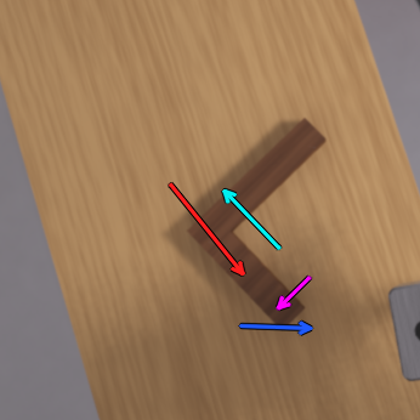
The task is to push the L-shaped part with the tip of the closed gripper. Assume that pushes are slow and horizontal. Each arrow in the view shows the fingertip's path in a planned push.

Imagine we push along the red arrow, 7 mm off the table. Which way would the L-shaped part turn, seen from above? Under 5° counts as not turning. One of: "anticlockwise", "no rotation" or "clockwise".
anticlockwise
